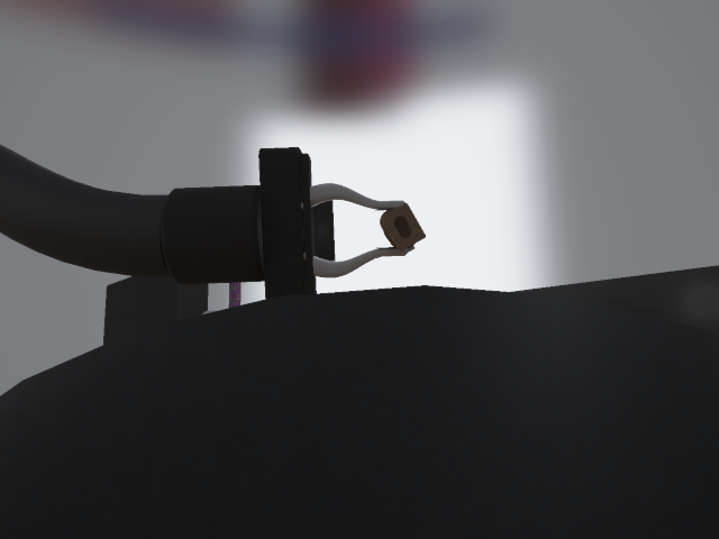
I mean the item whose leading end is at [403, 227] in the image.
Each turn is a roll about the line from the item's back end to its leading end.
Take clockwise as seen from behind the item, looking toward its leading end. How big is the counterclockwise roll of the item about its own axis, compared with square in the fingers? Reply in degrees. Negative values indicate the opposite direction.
-28

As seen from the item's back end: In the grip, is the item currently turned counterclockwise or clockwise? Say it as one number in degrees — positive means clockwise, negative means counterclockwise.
28

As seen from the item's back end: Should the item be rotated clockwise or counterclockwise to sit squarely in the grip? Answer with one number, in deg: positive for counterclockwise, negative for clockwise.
28
